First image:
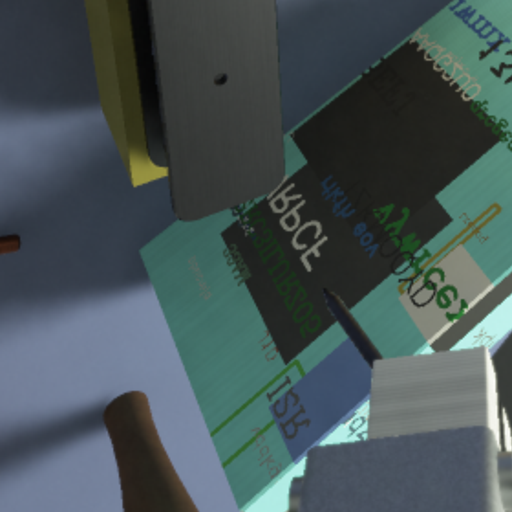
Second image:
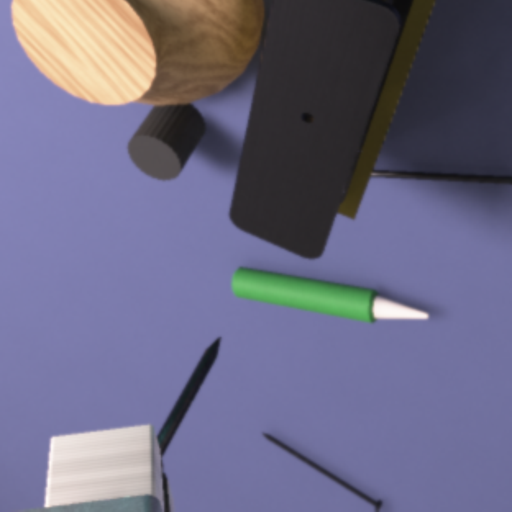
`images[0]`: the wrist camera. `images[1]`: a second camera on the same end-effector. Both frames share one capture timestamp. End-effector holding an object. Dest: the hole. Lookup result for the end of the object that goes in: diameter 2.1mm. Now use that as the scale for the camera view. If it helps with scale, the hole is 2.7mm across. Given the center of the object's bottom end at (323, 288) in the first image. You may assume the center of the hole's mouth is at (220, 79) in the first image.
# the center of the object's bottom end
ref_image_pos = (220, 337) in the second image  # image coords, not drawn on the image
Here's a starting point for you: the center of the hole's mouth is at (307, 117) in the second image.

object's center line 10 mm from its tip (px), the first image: (358, 336)
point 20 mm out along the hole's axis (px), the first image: (259, 142)
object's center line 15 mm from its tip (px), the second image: (173, 420)
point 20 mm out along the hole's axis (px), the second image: (273, 186)
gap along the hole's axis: 53.0 mm
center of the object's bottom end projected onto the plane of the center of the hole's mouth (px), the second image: (321, 121)
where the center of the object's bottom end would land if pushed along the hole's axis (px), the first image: (205, 86)

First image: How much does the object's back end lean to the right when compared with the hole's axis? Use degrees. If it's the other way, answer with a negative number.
4

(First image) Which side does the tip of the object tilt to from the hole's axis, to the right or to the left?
left
